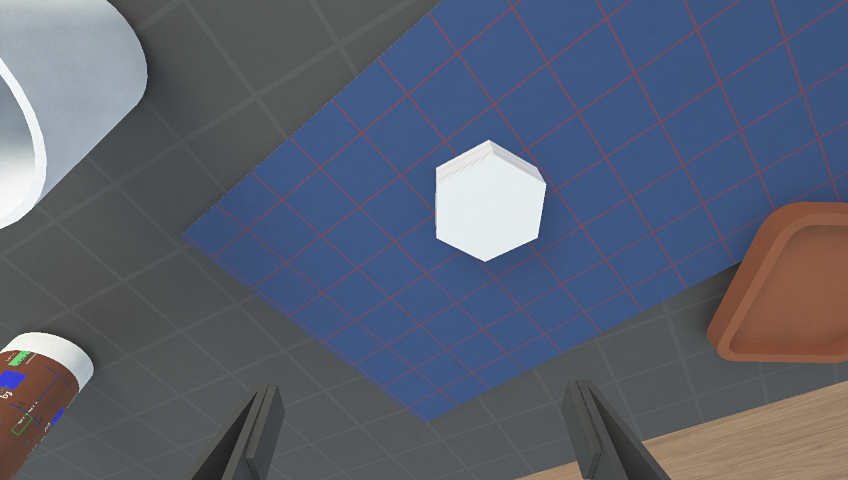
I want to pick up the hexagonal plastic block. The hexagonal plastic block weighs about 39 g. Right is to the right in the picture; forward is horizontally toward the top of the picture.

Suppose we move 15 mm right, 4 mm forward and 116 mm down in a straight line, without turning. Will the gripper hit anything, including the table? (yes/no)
yes
